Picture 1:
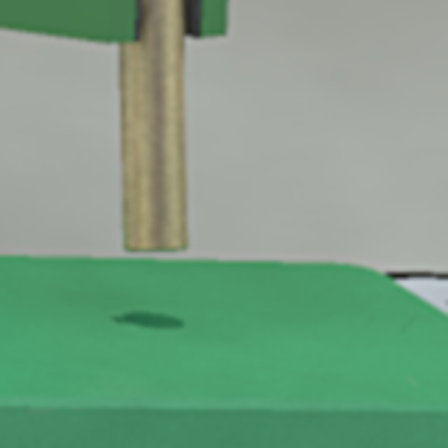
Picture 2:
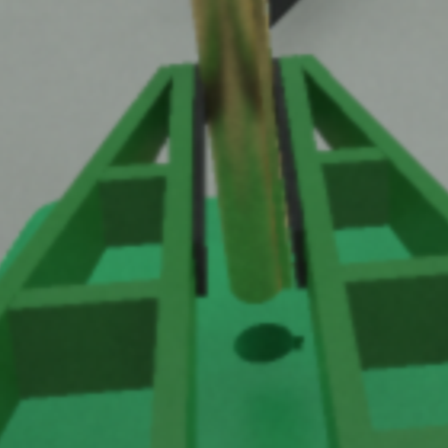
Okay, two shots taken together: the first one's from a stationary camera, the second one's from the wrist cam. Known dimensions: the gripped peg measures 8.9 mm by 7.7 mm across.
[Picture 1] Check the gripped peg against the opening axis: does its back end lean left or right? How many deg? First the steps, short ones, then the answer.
Bottom at (160, 250)
30 mm back along its center line: (156, 30)
If it were straight, that would be at (185, 35)
The difference has a component of 29.9 px left
At about 7.41 px/mm, that's 29.9 / 7.41 = 4.0 mm
Its back end leans asin(4.0 / 30) = 8° that way, so its bottom points right
So: Left, 8°
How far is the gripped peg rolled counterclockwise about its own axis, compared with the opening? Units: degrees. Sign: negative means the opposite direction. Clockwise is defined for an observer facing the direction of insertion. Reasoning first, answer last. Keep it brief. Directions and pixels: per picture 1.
Across its bottom, its midline runs from (132, 251) to (187, 249)
Matched to the opening, that would run from (132, 251) to (187, 249)
So it's rolled about 0°
So: 0
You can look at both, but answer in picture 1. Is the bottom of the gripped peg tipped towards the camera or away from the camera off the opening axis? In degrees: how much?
Towards, 11°
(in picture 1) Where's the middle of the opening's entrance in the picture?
(153, 320)
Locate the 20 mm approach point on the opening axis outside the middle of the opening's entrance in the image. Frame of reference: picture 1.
(169, 178)
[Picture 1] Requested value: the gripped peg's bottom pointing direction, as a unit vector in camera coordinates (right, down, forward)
[0.02, 1.00, 0.03]
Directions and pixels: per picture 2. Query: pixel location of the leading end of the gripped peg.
(256, 284)
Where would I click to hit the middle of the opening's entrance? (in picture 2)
(264, 342)
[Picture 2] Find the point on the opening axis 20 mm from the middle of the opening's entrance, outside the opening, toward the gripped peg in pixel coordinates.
(249, 218)
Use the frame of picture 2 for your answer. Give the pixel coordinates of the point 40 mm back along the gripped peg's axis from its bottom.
(228, 51)
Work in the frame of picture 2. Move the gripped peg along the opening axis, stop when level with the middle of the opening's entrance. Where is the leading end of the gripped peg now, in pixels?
(263, 344)
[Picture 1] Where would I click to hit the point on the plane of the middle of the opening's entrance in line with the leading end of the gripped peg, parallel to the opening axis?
(152, 320)
